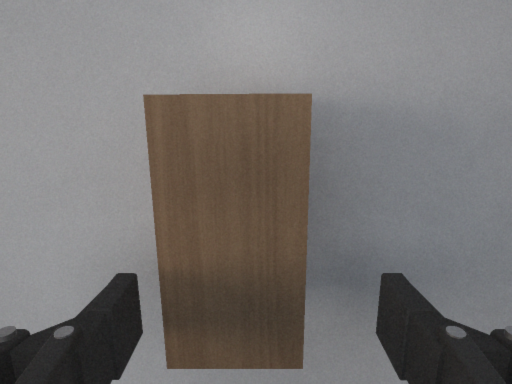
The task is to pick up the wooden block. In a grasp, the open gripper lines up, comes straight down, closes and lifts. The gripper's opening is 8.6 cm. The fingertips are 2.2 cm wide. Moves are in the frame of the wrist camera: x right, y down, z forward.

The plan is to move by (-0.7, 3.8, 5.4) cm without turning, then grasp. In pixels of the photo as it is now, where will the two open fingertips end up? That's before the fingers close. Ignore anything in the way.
(161, 343) and (326, 343)

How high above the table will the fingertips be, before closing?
2.1 cm

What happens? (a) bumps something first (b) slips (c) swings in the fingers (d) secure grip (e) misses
e
